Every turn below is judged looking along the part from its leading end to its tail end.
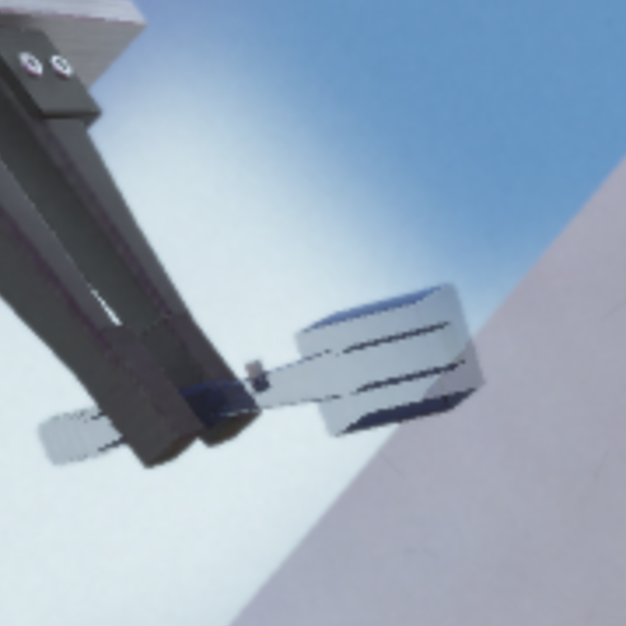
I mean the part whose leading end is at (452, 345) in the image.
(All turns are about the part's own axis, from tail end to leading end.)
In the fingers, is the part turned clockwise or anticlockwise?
anticlockwise
